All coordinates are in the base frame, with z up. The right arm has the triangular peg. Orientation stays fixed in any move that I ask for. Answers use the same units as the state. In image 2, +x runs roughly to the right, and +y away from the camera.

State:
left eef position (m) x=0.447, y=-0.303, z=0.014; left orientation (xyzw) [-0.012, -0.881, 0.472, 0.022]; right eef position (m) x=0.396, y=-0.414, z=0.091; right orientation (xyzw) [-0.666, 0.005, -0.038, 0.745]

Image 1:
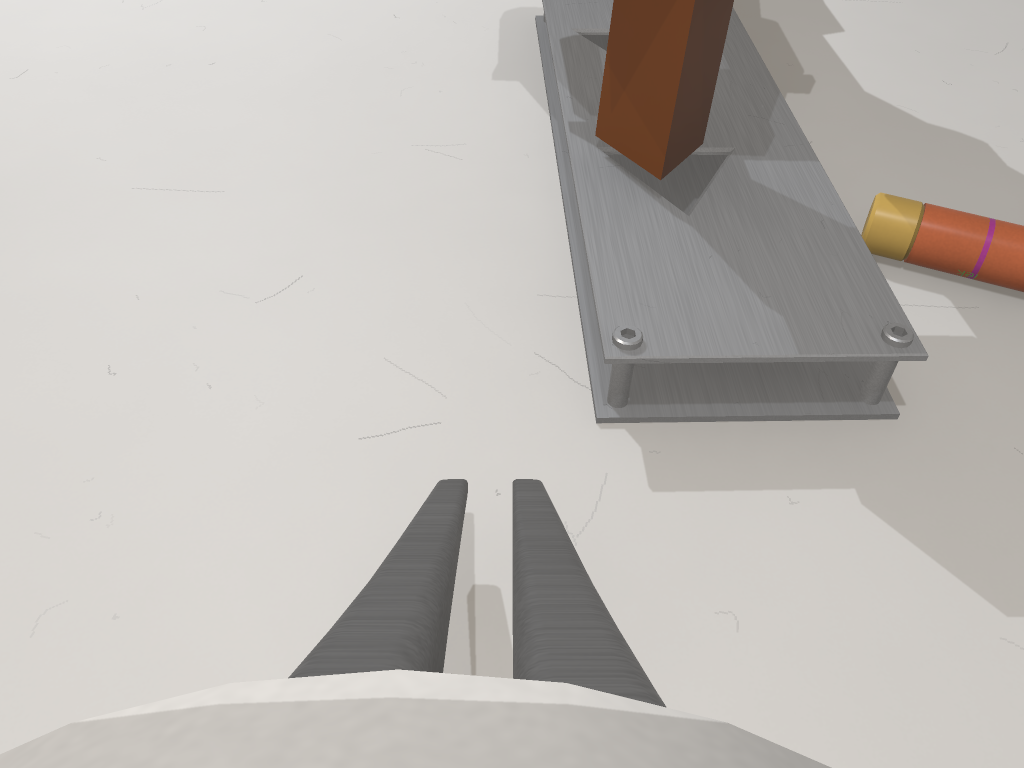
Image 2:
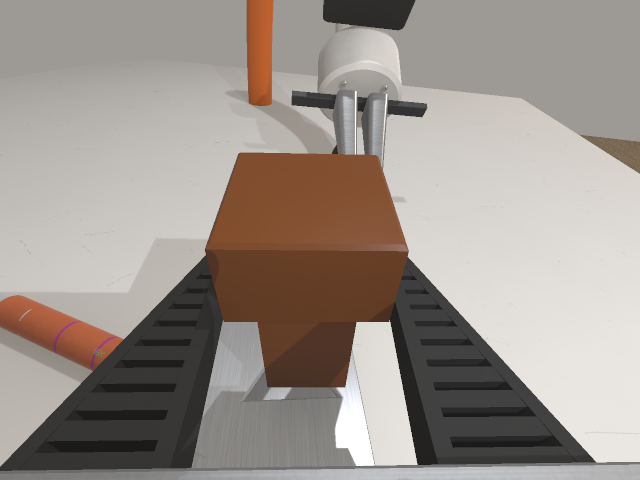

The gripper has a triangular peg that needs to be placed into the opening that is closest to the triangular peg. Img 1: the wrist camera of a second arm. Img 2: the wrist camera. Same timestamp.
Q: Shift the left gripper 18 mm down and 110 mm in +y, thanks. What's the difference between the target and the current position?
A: x=0.000, y=0.110, z=-0.018
